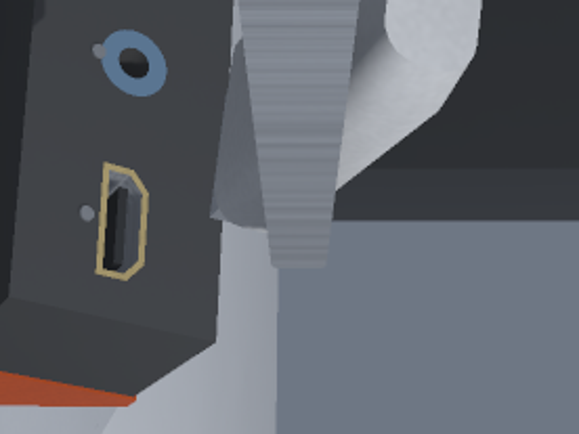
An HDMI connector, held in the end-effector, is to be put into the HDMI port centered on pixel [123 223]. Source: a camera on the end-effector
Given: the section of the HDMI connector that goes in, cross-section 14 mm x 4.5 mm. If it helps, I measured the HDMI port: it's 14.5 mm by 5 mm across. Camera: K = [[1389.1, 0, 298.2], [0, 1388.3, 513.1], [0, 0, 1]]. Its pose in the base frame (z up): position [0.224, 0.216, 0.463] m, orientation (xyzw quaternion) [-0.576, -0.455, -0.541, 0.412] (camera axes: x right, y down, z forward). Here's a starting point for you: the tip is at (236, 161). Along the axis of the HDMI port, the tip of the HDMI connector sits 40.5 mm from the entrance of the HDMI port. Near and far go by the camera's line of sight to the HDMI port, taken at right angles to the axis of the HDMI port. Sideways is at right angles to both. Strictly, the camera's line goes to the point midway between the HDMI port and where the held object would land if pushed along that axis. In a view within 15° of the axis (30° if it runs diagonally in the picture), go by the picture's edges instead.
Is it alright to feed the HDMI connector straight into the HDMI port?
Not yet. Swing the HDMI connector's rear end 10.6° away from the camera, pivoting on its tip. Twist it 2.0° counterclockwise, as seen from its rear end. Move the HDMI connector 3.7 mm up in the image and 8.8 mm away from the camera. Then guide it straight in.
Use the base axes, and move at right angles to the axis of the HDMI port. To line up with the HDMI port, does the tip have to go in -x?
Yes
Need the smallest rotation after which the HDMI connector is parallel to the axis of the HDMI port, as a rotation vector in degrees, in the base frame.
[-9, 0, -6]
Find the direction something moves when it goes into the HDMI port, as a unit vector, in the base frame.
[0.39, 0.74, -0.55]
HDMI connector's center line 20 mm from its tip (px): (302, 95)
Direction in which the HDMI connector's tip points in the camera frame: [-0.35, 0.08, 0.93]
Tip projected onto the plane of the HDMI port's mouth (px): (100, 282)
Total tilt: 10.8°
